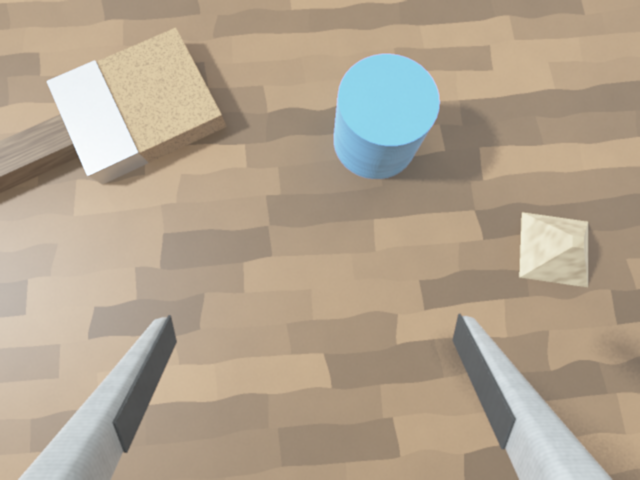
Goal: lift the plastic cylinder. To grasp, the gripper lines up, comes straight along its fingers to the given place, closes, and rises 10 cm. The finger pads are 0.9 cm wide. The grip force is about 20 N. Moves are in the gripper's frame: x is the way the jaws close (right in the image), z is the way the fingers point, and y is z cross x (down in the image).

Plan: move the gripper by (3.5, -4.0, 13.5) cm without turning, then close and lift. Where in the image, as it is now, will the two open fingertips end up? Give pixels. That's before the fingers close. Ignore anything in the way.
(313, 91) and (451, 91)

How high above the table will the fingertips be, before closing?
1.3 cm

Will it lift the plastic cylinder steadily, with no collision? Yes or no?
Yes
